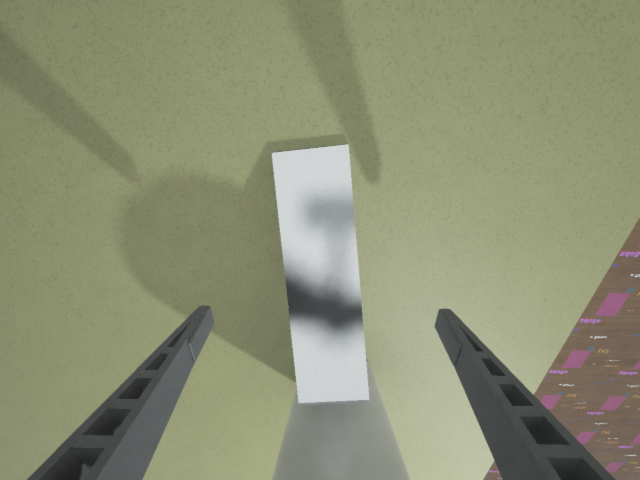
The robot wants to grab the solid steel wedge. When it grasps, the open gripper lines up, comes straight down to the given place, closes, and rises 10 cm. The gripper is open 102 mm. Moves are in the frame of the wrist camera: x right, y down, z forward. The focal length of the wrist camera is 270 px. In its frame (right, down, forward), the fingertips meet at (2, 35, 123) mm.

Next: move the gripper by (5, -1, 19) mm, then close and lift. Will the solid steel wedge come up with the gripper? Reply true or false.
true
